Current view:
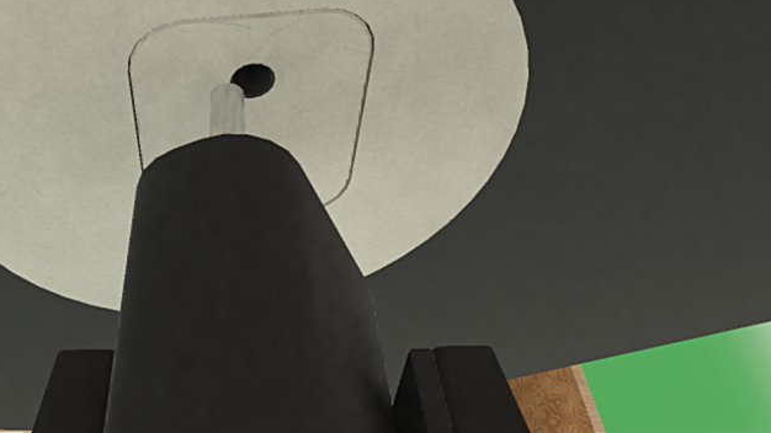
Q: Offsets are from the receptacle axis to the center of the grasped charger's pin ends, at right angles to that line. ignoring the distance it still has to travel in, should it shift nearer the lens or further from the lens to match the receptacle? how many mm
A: further from the lens, 3 mm
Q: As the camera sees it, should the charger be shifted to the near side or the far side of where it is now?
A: the far side
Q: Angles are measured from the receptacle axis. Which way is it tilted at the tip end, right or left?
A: right
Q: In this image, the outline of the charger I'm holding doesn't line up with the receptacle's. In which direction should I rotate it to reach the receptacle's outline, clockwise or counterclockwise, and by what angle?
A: Clockwise, 25°.
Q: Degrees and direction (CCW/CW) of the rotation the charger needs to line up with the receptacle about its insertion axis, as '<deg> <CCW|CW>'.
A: 25 CW
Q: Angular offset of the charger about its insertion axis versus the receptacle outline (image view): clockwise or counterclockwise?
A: counterclockwise
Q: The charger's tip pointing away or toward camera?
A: away
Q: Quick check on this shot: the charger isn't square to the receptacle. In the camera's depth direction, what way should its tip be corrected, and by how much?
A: Toward the camera, 4°
